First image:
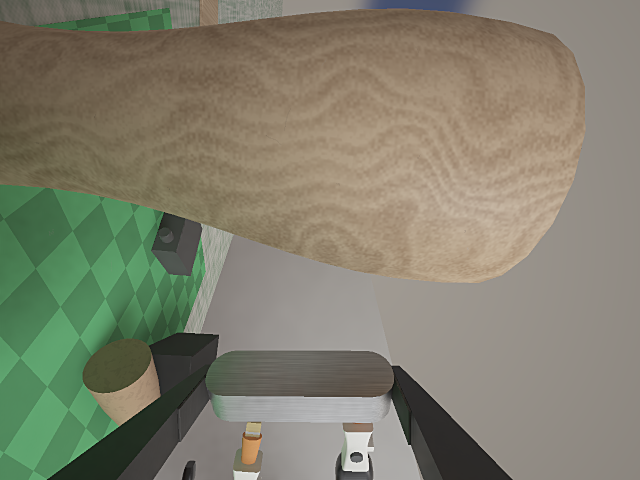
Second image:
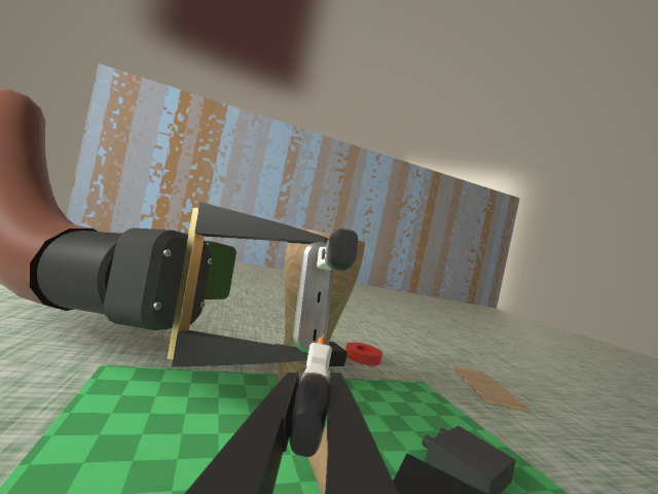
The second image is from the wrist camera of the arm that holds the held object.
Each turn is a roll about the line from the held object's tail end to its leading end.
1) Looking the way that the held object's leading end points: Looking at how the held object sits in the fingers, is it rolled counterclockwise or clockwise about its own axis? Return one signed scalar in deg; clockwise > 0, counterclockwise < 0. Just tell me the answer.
11.4

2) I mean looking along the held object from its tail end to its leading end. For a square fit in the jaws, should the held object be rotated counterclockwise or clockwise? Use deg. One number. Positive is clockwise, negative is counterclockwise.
-11.4

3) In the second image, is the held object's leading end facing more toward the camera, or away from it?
Away

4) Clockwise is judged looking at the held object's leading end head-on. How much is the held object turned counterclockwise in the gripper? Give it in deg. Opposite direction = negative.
11.4
